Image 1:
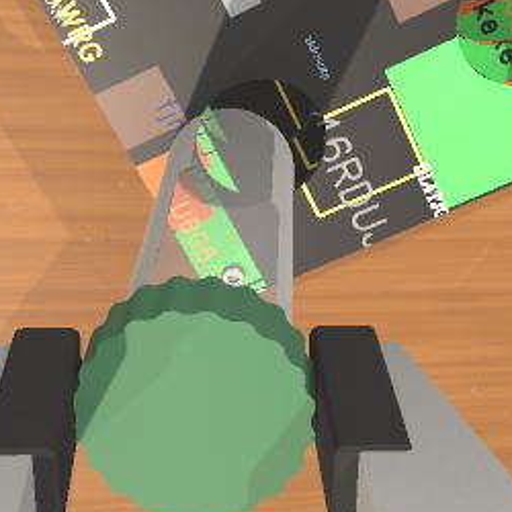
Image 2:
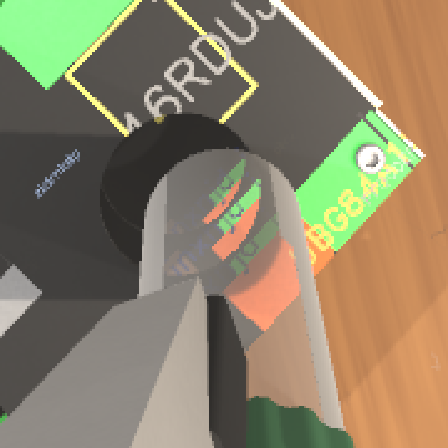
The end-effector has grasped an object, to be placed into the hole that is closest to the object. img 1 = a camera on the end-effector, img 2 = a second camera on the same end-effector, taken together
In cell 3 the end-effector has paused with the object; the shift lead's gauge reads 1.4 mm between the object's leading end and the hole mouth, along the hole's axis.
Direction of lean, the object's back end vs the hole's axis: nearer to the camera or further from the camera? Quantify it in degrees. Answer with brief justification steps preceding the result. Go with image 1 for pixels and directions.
Leading end at (230, 167)
50 mm back along its center line: (211, 297)
If it were straight, that would be at (241, 330)
The difference has a component of 33.8 px nearer to the camera
At about 6.39 px/mm, that's 33.8 / 6.39 = 5.3 mm
Its back end leans asin(5.3 / 50) = 6° that way, so its leading end points further from the camera
Answer: Nearer, 6 degrees
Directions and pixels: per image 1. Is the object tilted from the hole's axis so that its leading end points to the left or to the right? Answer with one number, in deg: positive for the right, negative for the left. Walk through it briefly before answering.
Leading end at (230, 167)
50 mm back along its center line: (211, 297)
If it were straight, that would be at (241, 330)
The difference has a component of 27.0 px to the left
At about 7.58 px/mm, that's 27.0 / 7.58 = 3.6 mm
Its back end leans asin(3.6 / 50) = 4° that way, so its leading end points to the right
Answer: 4
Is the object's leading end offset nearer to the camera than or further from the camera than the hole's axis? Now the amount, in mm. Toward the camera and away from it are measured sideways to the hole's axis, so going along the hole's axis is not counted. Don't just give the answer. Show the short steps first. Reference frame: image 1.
Image 1: leading end at (230, 167), hole at (261, 141)
Image 2: leading end at (223, 223), hole at (181, 195)
Let g be the gap along the axis, d the offset away from image 1's camera, and s the offset to the right in image 1
s ≈ -5.6 mm
In image 1 it looks 3.7 mm out along the axis: 0.42 g + 0.91 d + 0.03 s = 3.7
In image 2 it looks 4.6 mm across the axis (right is positive): 0.98 d - 0.2 s = 4.6
Solving: g = 1.5 mm, d = 3.6 mm
Answer: Further, 3.6 mm
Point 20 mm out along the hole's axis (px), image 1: (268, 195)
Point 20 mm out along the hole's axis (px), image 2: (191, 238)
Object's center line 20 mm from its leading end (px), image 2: (227, 287)
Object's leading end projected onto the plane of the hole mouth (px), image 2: (222, 220)
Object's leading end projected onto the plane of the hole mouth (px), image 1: (230, 163)
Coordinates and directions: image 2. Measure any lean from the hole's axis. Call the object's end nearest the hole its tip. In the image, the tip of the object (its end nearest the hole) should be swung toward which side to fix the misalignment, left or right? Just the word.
left
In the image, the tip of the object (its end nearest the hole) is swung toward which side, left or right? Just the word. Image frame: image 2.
right
